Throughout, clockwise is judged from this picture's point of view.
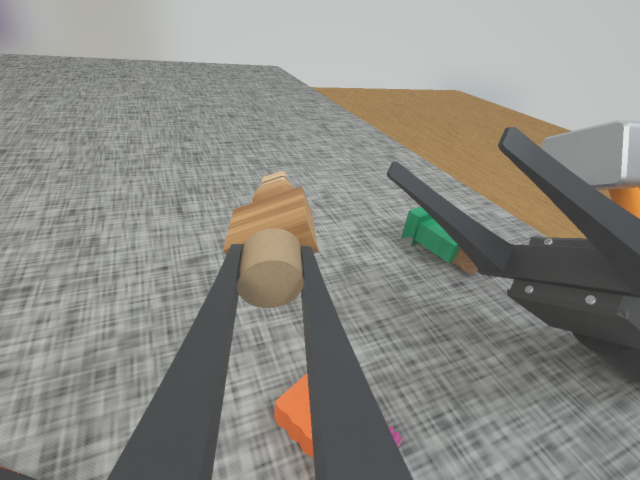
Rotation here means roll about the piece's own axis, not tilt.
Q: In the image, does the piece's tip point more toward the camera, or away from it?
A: Away

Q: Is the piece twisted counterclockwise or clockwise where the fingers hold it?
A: Counterclockwise
